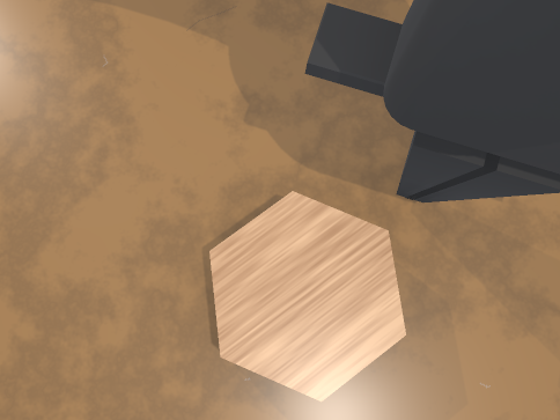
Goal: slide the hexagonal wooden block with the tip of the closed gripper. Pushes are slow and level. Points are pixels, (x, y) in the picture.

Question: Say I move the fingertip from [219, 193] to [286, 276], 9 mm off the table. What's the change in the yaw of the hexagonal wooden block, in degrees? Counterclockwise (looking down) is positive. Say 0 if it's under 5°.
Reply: 0
